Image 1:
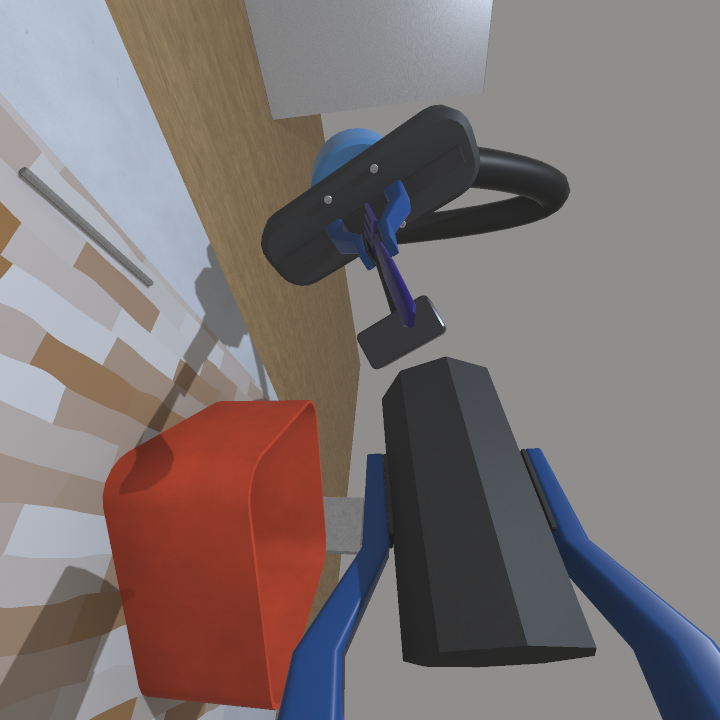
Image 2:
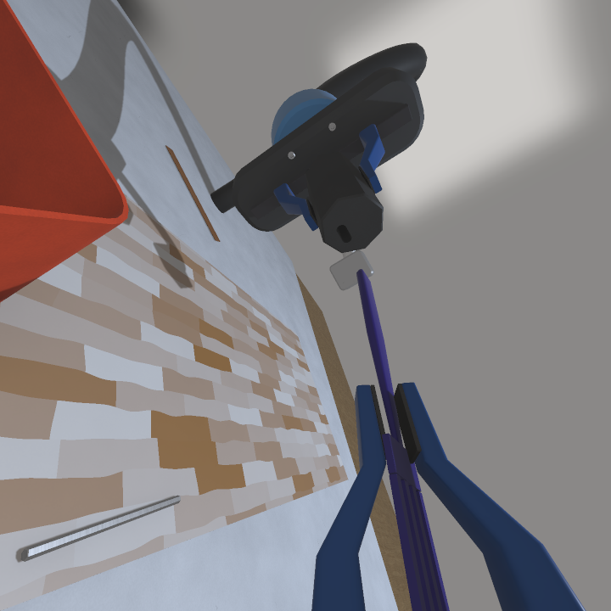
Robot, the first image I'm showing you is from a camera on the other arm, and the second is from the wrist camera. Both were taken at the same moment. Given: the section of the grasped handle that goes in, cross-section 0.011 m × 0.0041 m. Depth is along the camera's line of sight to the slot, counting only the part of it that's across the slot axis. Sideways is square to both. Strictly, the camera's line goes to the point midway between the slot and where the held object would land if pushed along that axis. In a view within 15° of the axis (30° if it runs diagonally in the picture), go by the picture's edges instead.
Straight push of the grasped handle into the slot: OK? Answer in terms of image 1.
No. Tilt the grasped handle's rear end 7° to the right and 5° toward the viewer, pivoting on its leading end. Roll it 3° clockwise, as seen from its rear end. Shift the grasped handle 1.9 mm to the left and 9.6 mm away from the viewer. Then push it straight in.

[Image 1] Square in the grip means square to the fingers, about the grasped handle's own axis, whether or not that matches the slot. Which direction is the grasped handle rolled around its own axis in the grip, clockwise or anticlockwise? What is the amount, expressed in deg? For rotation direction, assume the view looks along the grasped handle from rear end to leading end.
anticlockwise, 32°
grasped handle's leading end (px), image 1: (411, 320)
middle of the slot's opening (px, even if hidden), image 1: (419, 391)
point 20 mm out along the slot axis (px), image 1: (411, 350)
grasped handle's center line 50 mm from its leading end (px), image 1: (386, 264)
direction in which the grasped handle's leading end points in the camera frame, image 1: [0.12, 0.61, -0.78]
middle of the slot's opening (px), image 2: (344, 234)
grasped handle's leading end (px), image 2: (362, 273)
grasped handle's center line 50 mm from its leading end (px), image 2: (378, 349)
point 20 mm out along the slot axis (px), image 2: (352, 254)
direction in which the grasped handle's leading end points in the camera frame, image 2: [0.02, -0.67, 0.74]
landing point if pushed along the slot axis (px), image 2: (351, 246)
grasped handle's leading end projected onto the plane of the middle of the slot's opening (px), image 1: (421, 371)

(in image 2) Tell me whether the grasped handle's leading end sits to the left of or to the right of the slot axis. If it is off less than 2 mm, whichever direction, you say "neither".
neither

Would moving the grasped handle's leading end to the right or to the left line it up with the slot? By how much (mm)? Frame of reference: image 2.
left, 0.9 mm
